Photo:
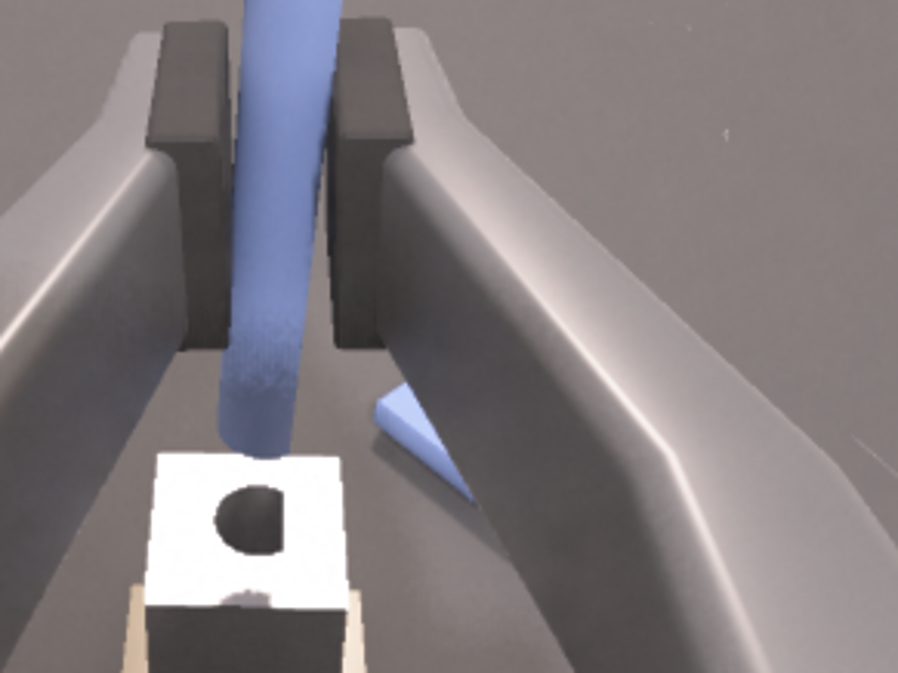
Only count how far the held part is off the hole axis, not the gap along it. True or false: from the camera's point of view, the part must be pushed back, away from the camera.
True
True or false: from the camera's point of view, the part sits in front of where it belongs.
True
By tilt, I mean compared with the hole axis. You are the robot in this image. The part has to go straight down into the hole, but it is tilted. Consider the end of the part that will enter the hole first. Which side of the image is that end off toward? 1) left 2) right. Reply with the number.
1
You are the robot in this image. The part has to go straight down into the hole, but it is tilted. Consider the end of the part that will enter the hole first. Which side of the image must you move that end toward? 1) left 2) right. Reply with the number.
2
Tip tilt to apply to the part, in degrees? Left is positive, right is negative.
-3°
